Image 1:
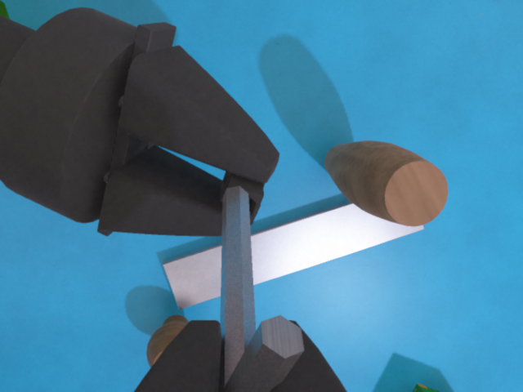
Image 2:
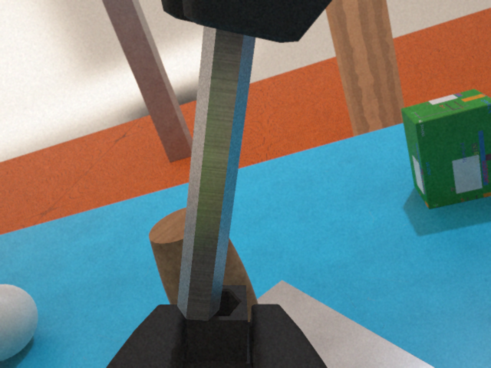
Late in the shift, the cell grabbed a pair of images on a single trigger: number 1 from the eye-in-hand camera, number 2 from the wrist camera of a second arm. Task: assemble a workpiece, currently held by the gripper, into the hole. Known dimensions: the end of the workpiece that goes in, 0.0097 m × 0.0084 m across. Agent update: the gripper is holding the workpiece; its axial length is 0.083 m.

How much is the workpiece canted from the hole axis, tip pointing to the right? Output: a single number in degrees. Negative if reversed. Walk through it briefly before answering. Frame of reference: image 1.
Tip at [235, 195]
50 mm back along its center line: [237, 305]
If it were straight, that would be at [229, 287]
The difference has a component of 8.2 px to the right
At about 3.66 px/mm, that's 8.2 / 3.66 = 2.2 mm
Its rear end leans asin(2.2 / 50) = 3° that way, so its tip points to the left
Final answer: -3
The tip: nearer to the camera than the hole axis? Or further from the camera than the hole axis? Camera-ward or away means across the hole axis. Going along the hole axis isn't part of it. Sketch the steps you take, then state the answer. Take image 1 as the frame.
Image 1: tip at [235, 195], hole at [242, 206]
Image 2: tip at [198, 309], hole at [218, 301]
Let g be the gap along the axis, d the offset away from image 1's camera, and s the offset to the right in image 1
s ≈ -2.8 mm
In image 1 it looks -4.0 mm out along the axis: 0.52 g + 0.85 d + 0.01 s = -4.0
In image 2 it looks -1.7 mm out along the axis: 0.76 g + 0.15 d + 0.63 s = -1.7
Solving: g = 1.1 mm, d = -5.4 mm
Final answer: nearer
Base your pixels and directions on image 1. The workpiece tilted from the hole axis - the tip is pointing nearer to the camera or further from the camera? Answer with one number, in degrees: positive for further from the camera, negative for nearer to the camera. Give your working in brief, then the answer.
If it were straight, the workpiece would be seen about 30° from end-on
It's seen about 38° from end-on
Its rear end leans 38 - 30 = 8° further from the camera, so its tip points nearer to the camera
Final answer: -8
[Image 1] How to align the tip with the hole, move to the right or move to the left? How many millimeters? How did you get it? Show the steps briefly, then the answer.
Tip at [235, 195], hole at [242, 206]
Gap along the axis ≈ 1.2 mm
Pushed straight in, it lands at [235, 193]
Its miss has a component of 7.4 px to the left
Scale that way ≈ 2.68 px/mm
Offset = 7.4 / 2.68 = 2.8 mm
Final answer: right, 2.8 mm
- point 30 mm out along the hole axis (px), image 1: [240, 255]
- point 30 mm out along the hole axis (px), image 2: [217, 188]
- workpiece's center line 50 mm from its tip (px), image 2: [223, 90]
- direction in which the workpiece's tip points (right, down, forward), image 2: [-0.13, 0.94, 0.32]
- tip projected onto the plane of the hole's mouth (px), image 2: [198, 313]
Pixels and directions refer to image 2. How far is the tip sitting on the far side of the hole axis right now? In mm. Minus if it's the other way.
-3.8
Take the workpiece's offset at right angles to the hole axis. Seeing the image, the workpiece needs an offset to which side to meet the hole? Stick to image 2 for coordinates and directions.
The right
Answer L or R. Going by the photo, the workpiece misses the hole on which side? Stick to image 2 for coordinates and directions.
L
